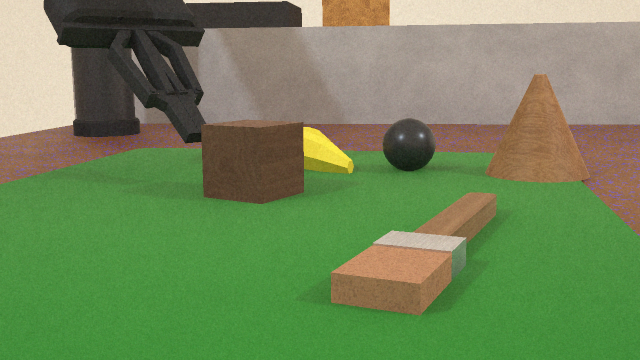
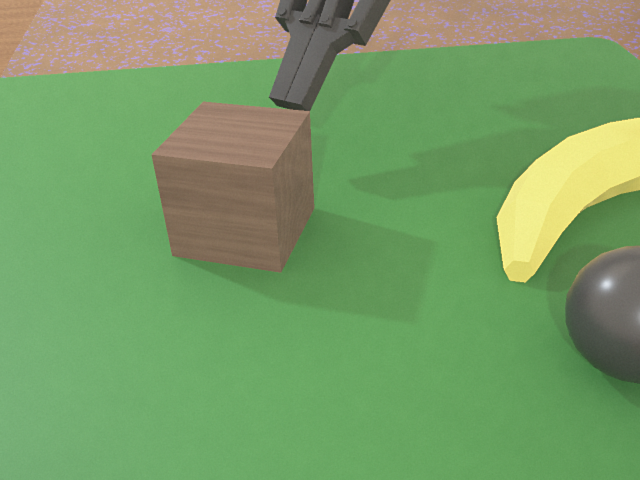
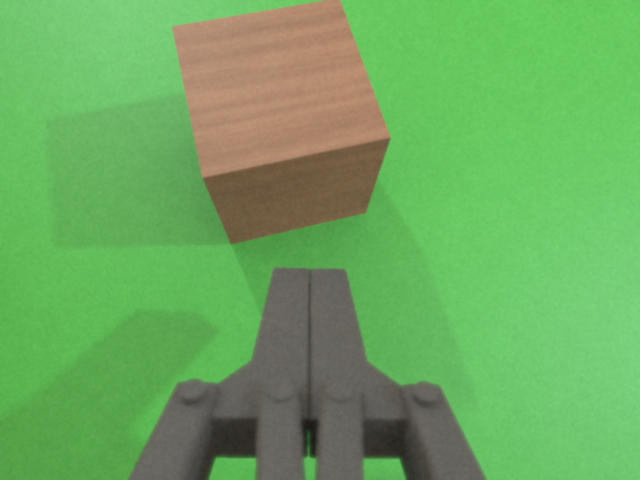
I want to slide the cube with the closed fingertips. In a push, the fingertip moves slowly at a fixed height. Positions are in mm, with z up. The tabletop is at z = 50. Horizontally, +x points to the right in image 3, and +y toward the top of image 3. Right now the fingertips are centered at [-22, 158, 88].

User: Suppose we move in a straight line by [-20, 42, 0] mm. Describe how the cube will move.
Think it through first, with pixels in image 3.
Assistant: The push goes from [309, 284] to [244, 147].
In image 3, it goes mostly up.
The center of mass is at [280, 131]. Projected to the push's height, it's at [279, 108].
The push's line passes left of the center of mass.
Pushing up, left of the center of mass, turns it clockwise.
Answer: It slides, and turns clockwise by about 20° (seen from above).

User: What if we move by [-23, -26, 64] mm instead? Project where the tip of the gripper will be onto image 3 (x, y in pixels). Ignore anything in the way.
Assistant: [112, 364]
